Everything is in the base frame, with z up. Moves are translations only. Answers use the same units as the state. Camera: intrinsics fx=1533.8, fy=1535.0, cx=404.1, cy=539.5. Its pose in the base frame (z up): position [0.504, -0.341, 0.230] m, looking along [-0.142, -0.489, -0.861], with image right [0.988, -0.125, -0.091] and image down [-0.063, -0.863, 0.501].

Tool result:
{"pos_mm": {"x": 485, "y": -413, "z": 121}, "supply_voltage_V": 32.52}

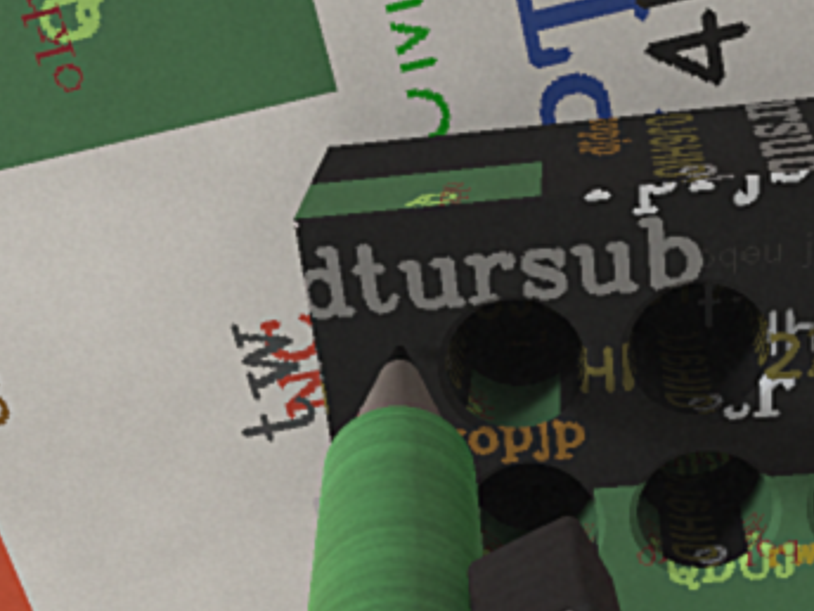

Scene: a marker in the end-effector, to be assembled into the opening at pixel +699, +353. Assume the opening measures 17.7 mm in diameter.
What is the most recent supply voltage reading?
32.52 V

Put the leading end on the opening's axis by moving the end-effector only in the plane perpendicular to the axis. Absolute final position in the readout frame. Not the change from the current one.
{"x": 522, "y": -417, "z": 121}
